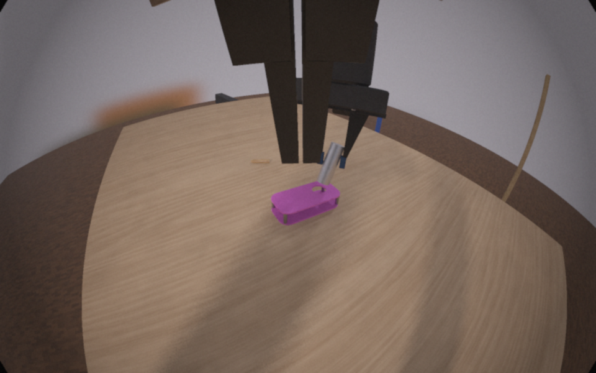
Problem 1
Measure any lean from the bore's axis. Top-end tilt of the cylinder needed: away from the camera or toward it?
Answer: The top end needs tilting 15° toward the camera.

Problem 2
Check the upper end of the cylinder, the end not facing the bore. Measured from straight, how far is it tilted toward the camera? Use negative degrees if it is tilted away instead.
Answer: -15°

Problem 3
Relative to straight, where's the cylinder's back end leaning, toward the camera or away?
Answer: It's leaning away from the camera.

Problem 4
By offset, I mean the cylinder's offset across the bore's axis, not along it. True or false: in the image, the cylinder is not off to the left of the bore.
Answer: True

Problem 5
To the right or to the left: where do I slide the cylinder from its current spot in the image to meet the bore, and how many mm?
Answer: To the left, 3.9 mm

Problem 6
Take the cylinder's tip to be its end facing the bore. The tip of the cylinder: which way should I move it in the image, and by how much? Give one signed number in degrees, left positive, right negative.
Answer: -14°
